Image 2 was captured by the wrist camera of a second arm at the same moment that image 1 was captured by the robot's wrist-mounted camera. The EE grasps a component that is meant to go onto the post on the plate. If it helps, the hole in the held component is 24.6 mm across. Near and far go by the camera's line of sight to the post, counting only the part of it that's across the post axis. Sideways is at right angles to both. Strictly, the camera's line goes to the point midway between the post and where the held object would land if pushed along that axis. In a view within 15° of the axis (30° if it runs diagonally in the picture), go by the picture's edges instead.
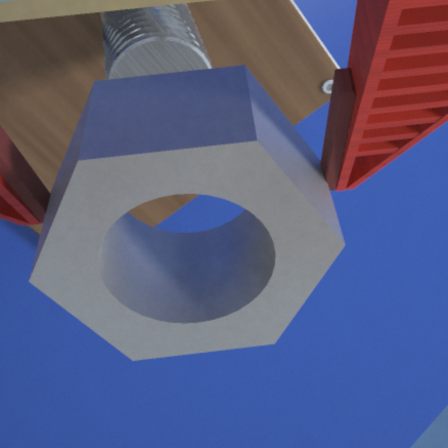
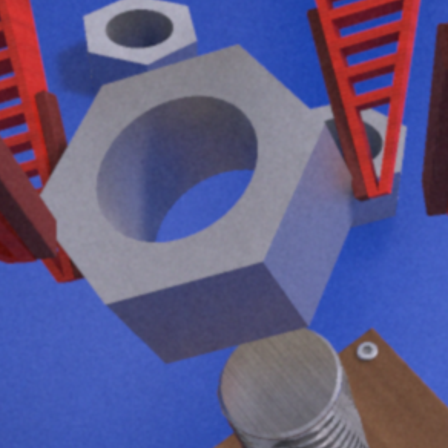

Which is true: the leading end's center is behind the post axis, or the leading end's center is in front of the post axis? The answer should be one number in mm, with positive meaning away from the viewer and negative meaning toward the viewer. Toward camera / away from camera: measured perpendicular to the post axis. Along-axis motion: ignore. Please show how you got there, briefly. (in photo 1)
Photo 1: leading end at (186, 175), post at (162, 87)
Photo 2: leading end at (227, 236), post at (279, 378)
Let g be the gap along the axis, d the offset away from photo 1's camera, and s the offset to the right in photo 1
s ≈ 0.7 mm
In photo 1 it looks 14.7 mm out along the axis: 0.43 g + 0.9 d = 14.7
In photo 2 it looks 23.3 mm out along the axis: 0.5 g - 0.85 d - 0.18 s = 23.3
Solving: g = 41.2 mm, d = -3.3 mm
=> -3.3
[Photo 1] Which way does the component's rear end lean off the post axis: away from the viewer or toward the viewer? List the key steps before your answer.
If it were straight, the component would be seen about 33° from end-on
It's seen about 37° from end-on
Its rear end leans 37 - 33 = 4° away from the viewer, so its leading end points toward the viewer
=> Away
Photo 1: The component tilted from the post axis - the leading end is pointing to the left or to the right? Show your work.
Leading end at (186, 175)
20 mm back along its center line: (188, 261)
If it were straight, that would be at (205, 251)
The difference has a component of 19.0 px to the left
At about 7.2 px/mm, that's 19.0 / 7.2 = 2.6 mm
Its rear end leans asin(2.6 / 20) = 7° that way, so its leading end points to the right
=> Right
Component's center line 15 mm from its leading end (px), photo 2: (190, 186)
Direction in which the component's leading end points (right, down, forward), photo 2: [0.27, 0.54, 0.80]
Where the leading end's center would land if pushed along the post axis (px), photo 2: (279, 362)
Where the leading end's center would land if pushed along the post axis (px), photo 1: (161, 73)
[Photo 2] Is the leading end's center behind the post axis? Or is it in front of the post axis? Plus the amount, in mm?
3.0 mm behind
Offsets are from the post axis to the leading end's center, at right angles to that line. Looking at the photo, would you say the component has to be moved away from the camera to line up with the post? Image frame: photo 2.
No
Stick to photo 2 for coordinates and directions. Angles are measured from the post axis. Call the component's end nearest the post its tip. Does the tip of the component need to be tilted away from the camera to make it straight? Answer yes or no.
no
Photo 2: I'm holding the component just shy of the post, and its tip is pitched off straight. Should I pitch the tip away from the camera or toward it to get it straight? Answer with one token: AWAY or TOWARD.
TOWARD
